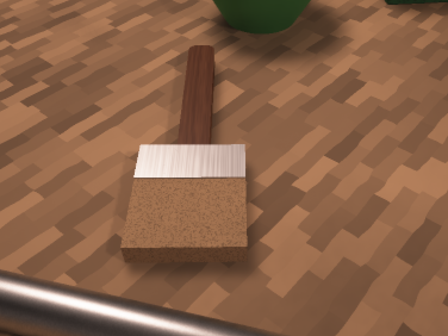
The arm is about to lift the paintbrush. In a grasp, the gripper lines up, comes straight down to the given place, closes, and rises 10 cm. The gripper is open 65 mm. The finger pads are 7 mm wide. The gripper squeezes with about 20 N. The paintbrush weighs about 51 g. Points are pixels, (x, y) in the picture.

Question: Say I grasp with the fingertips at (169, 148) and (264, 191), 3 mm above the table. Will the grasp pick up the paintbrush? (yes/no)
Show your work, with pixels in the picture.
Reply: Way in: clear.
The fingers overlap it by 10 mm from their tips.
Width at the pads: 48 mm
Once gripped, the pads press on it about 30° from head-on.
Weight: about 51 g
Center of mass: (193, 157), 7 mm horizontally from the middle of where it's gripped
The pads can hold that.
Answer: yes
